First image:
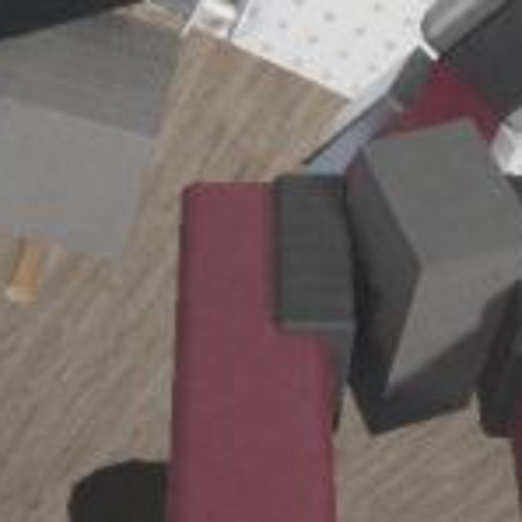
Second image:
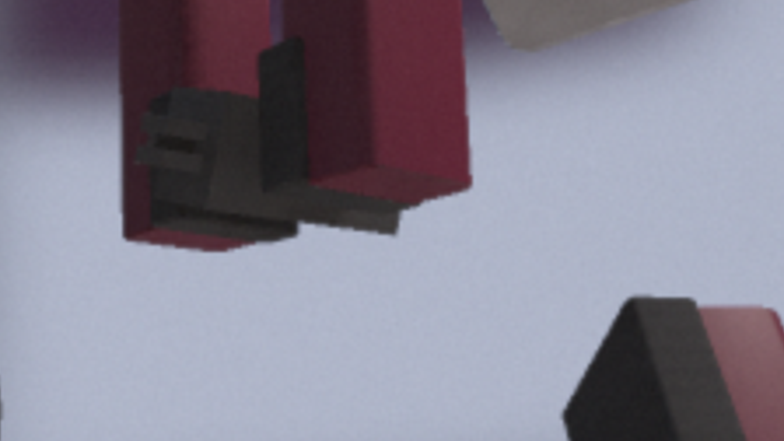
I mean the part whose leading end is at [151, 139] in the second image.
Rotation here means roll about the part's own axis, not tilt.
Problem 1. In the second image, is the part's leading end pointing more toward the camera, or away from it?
Toward
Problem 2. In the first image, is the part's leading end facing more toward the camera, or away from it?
Away
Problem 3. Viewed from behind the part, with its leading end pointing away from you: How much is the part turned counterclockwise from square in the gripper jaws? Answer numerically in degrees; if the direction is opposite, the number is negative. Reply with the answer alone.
19
